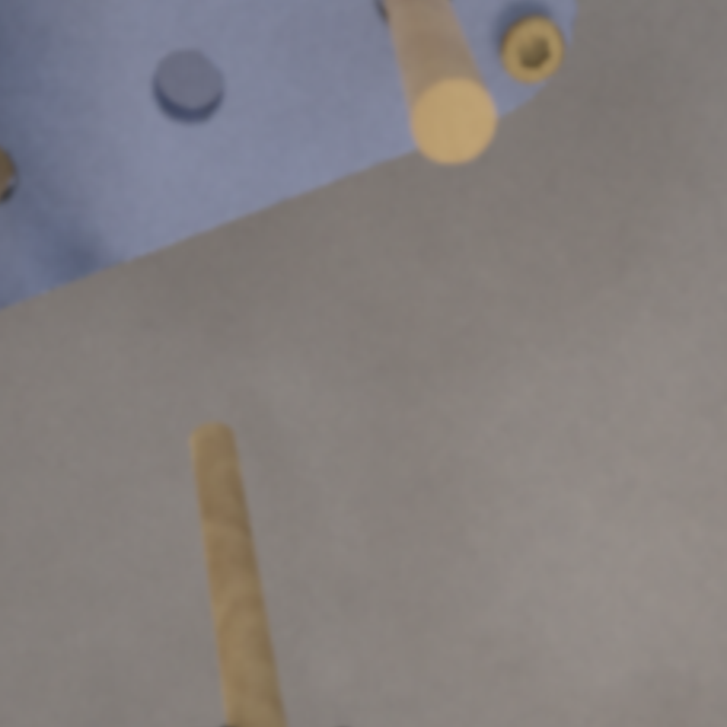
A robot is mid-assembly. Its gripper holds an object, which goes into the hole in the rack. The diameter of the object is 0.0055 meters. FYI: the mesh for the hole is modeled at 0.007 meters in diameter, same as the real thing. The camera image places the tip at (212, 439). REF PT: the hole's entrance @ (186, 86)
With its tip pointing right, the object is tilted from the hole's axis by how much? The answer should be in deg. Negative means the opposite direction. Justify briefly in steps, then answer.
Tip at (212, 439)
30 mm back along its center line: (241, 625)
If it were straight, that would be at (188, 610)
The difference has a component of 55.4 px right
At about 10.01 px/mm, that's 55.4 / 10.01 = 5.5 mm
Its rear end leans asin(5.5 / 30) = 11° that way, so its tip points left
Answer: -11

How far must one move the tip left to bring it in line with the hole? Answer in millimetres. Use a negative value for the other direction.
10.2

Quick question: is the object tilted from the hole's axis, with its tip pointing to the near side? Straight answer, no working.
Yes

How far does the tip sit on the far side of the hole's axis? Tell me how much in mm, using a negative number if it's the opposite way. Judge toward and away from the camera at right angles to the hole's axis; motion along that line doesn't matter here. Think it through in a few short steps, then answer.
Tip at (212, 439), hole at (186, 86)
Gap along the axis ≈ 1.7 mm
Pushed straight in, it lands at (213, 432)
Its miss has a component of 327.7 px to the far side
Scale that way ≈ 8.18 px/mm
Offset = 327.7 / 8.18 = 40.1 mm
Answer: 40.1
